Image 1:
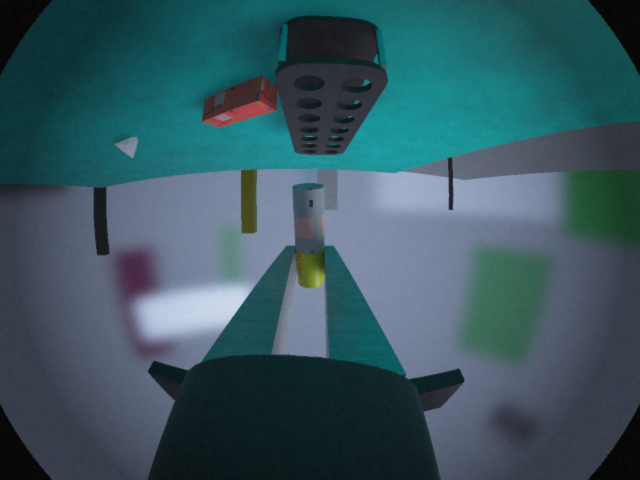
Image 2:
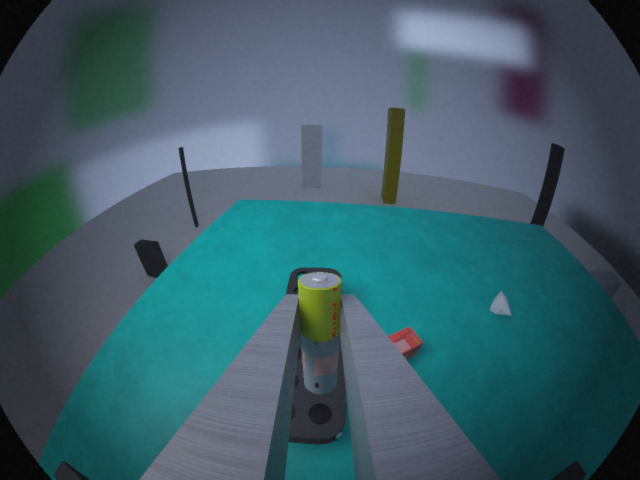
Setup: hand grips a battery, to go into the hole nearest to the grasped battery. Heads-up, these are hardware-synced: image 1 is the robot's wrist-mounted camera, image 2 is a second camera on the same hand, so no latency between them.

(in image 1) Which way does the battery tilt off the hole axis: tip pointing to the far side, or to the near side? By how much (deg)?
Near side, 18 deg
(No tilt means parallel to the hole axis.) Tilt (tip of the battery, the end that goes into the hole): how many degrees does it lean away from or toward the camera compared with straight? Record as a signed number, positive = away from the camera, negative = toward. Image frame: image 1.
-18°
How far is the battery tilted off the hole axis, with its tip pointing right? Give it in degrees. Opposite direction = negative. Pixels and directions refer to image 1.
-1
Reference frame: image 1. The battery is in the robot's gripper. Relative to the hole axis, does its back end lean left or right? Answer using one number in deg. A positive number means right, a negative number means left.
+1
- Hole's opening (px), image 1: [309, 83]
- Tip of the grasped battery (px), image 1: [308, 185]
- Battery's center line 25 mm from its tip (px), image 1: [309, 226]
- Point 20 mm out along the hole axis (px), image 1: [308, 111]
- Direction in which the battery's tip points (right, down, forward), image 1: [-0.01, -0.90, -0.43]
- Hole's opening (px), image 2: [320, 413]
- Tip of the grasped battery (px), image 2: [320, 382]
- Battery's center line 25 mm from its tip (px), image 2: [320, 351]
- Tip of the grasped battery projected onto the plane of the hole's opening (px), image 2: [320, 410]
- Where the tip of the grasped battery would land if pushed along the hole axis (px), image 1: [309, 86]
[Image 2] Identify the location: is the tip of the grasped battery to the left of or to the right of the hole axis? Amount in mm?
0.0 mm
